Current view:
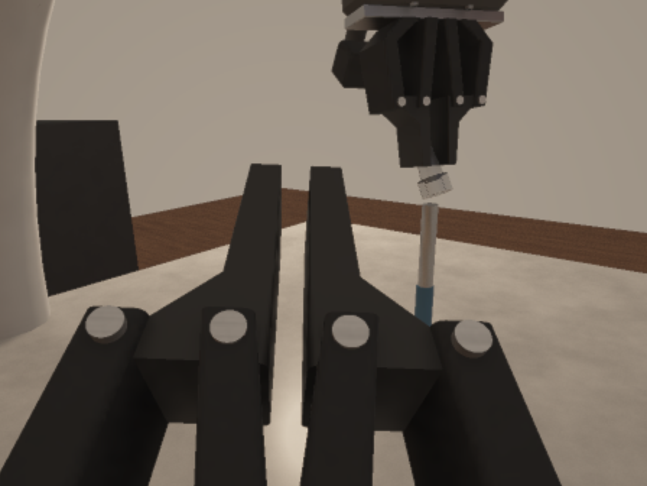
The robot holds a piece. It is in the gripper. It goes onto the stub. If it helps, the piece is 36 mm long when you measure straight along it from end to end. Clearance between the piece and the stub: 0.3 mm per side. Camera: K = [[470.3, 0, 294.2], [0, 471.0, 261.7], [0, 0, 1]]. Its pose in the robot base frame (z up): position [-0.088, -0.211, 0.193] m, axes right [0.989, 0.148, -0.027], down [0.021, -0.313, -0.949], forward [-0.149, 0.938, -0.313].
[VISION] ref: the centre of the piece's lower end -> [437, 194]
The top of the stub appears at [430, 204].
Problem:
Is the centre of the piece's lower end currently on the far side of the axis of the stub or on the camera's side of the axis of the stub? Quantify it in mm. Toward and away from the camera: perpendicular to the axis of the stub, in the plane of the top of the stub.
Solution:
Unclear from this view: somewhere between 8.0 mm to the camera's side and 10.0 mm to the far side. A closer look or another angle would help.
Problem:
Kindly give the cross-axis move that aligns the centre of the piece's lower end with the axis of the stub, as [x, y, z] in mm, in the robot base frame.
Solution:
[-4.0, -2.3, 0.0]
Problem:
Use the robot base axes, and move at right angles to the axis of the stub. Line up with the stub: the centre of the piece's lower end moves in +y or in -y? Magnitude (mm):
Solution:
Can't tell exactly from this view: probably between 15.0 mm -y and 1.0 mm +y. I'd look again from closer, or from another side.
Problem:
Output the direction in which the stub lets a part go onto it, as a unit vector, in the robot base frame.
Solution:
[0.00, 0.00, -1.00]
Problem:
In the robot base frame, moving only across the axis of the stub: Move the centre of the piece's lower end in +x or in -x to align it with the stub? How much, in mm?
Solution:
-x, 4.0 mm
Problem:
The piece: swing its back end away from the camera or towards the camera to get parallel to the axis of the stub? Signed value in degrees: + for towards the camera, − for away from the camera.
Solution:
16.0
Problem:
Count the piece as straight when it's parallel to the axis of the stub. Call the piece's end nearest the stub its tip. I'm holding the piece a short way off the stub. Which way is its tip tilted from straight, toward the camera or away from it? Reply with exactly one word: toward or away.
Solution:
toward
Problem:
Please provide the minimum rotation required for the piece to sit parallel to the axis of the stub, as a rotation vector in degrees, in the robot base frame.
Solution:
[18, 19, 0]
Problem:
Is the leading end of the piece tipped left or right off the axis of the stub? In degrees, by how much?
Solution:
Right, 20.7 degrees
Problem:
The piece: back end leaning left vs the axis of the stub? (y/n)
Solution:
Yes
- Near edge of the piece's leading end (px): [436, 193]
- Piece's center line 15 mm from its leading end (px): [429, 169]
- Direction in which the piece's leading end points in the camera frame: [0.29, 0.96, -0.05]
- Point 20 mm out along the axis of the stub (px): [432, 169]
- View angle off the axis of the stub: 78.8 degrees
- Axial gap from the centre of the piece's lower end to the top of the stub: 5.4 mm
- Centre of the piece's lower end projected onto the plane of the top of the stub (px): [437, 203]
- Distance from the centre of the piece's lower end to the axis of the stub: 4.6 mm
